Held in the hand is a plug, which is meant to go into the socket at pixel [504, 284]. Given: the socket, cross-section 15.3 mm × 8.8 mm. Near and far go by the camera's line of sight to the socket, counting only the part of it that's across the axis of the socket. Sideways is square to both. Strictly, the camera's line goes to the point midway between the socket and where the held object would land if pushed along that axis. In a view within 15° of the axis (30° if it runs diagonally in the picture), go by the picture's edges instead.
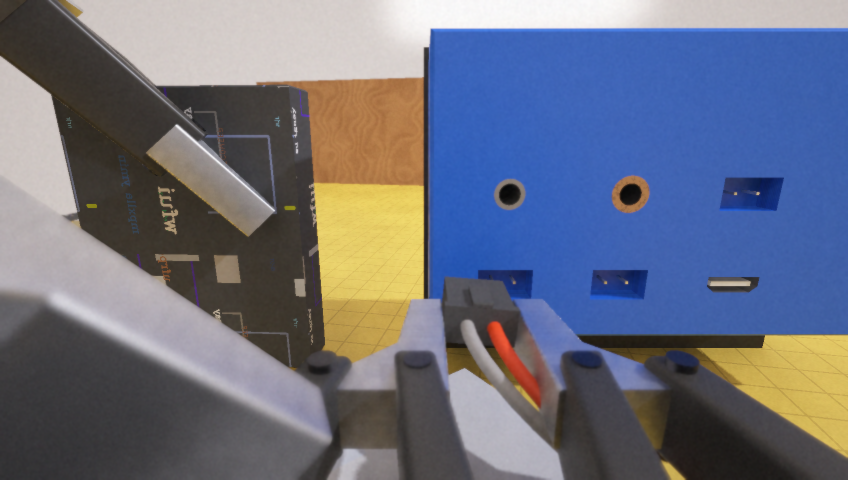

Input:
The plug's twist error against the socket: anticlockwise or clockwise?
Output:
The twist error is clockwise.
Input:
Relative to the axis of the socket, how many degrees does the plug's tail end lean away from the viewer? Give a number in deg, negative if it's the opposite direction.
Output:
2
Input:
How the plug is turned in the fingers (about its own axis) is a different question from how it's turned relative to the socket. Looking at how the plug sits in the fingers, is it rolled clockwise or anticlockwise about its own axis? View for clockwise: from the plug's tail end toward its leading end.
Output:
Clockwise
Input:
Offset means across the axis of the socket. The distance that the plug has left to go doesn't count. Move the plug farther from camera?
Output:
Yes
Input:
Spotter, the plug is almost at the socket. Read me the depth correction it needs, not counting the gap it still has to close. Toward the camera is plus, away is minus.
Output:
-4.8 mm
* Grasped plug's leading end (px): (471, 293)
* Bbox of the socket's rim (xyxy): [477, 269, 533, 299]
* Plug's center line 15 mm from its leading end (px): (479, 321)
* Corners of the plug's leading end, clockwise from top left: (444, 275), (502, 280), (497, 310), (441, 305)
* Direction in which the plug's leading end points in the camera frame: [0.00, -0.29, 0.96]
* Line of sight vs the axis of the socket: 24 degrees
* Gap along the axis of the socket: 8.0 mm
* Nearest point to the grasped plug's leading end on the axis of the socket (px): (510, 295)
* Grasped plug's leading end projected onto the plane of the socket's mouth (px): (468, 282)
